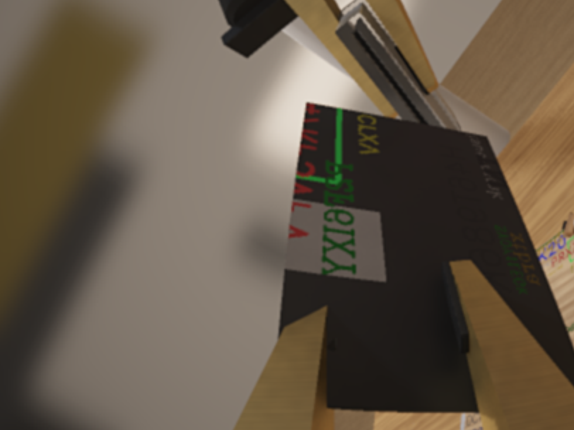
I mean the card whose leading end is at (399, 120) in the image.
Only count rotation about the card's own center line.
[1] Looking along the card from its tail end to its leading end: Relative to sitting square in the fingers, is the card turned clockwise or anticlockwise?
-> clockwise
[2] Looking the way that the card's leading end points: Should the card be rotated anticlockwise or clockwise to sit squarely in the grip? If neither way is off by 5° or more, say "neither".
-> anticlockwise
